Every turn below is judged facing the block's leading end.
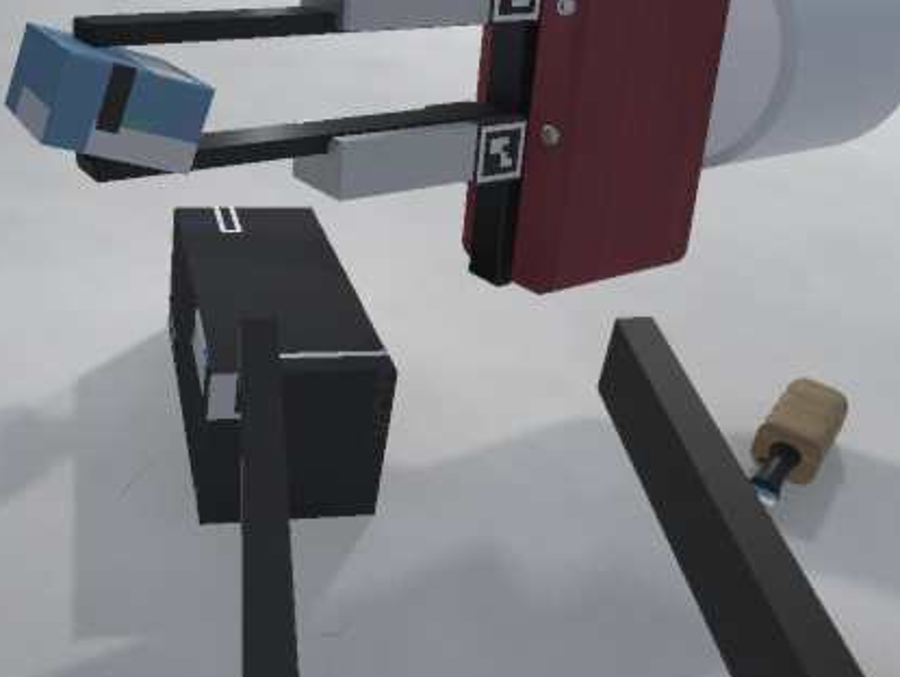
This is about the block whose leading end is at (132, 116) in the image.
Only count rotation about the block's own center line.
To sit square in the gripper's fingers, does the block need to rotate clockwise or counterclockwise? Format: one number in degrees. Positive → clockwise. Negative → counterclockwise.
-17.6

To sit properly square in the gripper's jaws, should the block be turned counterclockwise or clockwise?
counterclockwise
